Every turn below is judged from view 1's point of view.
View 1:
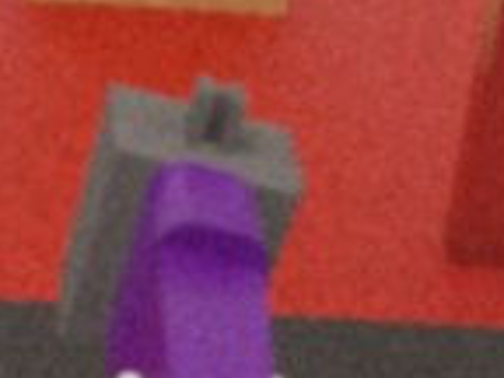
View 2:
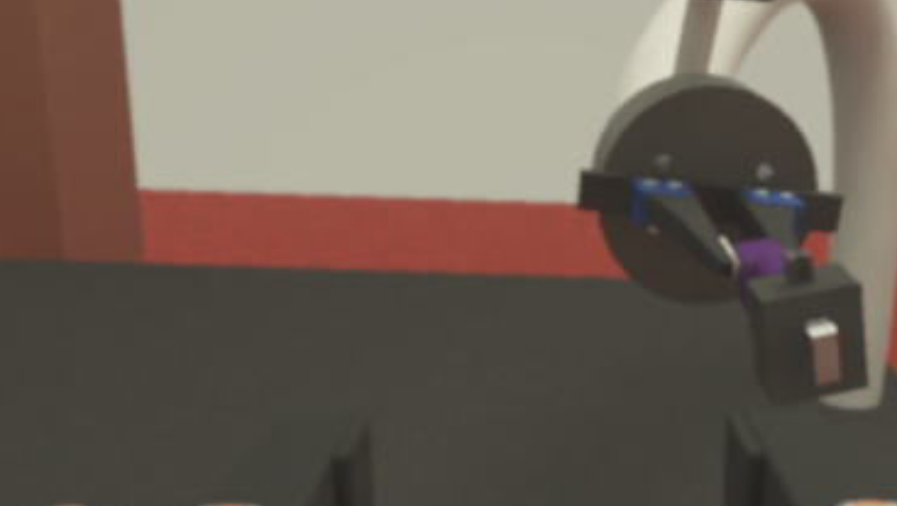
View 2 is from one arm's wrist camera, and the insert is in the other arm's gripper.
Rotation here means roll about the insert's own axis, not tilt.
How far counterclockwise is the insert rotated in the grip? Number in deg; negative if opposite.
-16
